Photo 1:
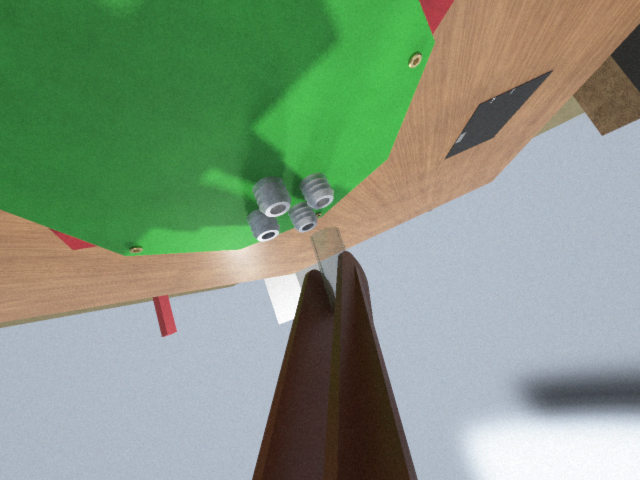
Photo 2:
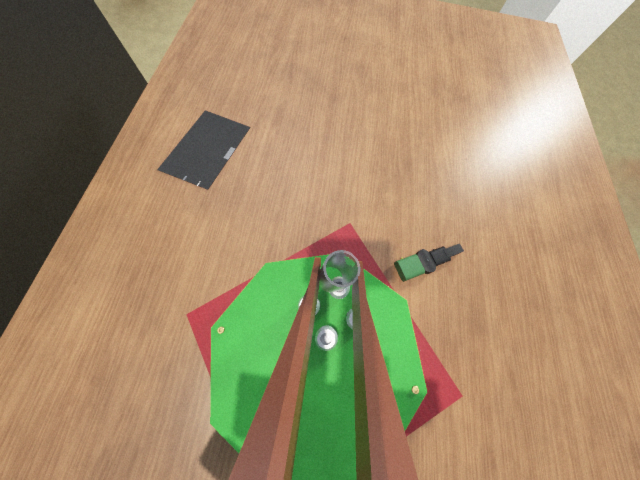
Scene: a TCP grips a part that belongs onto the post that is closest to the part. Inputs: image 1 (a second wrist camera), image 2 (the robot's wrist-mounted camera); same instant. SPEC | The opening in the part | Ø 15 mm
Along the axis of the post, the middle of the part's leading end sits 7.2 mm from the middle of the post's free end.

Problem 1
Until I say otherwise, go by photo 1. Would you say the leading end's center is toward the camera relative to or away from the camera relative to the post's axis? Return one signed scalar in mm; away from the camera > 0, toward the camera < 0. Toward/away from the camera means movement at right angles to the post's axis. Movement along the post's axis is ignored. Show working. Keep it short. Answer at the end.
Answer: Leading end at (324,233), post at (307,227)
Gap along the axis ≈ 7.2 mm
Pushed straight on, it lands at (319,222)
Its miss has a component of 1.0 px away from the camera
Scale that way ≈ 0.67 px/mm
Offset = 1.0 / 0.67 = 1.5 mm
Answer: 1.5

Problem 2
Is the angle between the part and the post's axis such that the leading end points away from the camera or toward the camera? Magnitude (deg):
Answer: toward, 3°

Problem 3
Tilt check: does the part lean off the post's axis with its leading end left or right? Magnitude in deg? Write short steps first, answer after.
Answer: Leading end at (324,233)
20 mm back along its center line: (335,266)
If it were straight, that would be at (339,264)
The difference has a component of 4.6 px left
At about 1.84 px/mm, that's 4.6 / 1.84 = 2.5 mm
Its tail end leans asin(2.5 / 20) = 7° that way, so its leading end points right
Answer: right, 7°

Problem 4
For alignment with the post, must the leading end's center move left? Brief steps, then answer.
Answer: Leading end at (324,233), post at (307,227)
Gap along the axis ≈ 7.2 mm
Pushed straight on, it lands at (319,222)
Its miss has a component of 11.9 px right
Scale that way ≈ 1.74 px/mm
Offset = 11.9 / 1.74 = 6.8 mm
Answer: yes

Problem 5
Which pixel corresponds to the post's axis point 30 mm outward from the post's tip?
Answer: (330,274)

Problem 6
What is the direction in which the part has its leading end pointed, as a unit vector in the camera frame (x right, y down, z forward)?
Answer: [-0.31, -0.92, 0.25]

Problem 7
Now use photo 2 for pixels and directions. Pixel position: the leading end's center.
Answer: (331,278)

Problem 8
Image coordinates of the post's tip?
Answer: (339,286)

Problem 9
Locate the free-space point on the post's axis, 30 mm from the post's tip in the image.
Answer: (340,281)

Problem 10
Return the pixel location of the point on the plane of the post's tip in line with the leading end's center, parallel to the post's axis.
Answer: (331,280)

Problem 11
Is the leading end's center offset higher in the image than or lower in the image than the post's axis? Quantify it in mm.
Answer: higher, 4.5 mm

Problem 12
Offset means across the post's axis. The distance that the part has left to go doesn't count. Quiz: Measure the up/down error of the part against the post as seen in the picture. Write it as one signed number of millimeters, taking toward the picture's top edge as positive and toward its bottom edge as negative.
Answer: +4.5 mm
